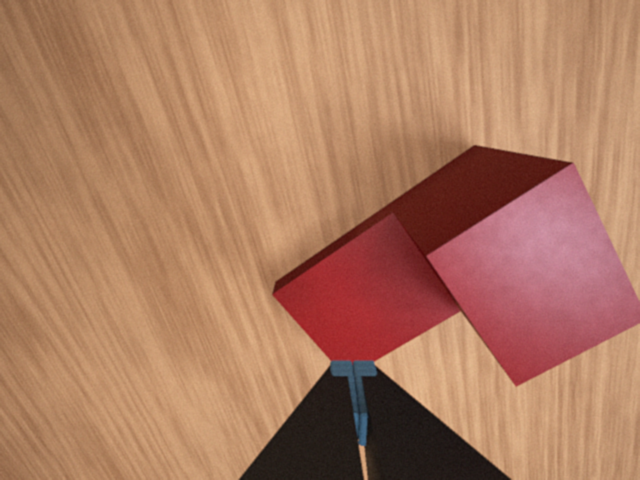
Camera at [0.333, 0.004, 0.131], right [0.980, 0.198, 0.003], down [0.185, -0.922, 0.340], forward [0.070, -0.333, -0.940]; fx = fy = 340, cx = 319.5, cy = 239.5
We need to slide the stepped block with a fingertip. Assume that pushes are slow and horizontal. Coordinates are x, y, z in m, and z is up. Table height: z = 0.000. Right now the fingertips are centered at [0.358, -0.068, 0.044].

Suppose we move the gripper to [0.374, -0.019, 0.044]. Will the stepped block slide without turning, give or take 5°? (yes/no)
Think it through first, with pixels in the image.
The push goes from [351, 374] to [449, 237].
In the image, it goes mostly up.
The center of mass is at [455, 264]. Projected to the push's height, it's at [486, 296].
The push's line passes left of the center of mass.
Pushing up, left of the center of mass, turns it clockwise.
Answer: no

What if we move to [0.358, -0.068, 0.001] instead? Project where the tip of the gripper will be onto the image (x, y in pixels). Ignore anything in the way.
[342, 303]

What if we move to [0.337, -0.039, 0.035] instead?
[302, 266]
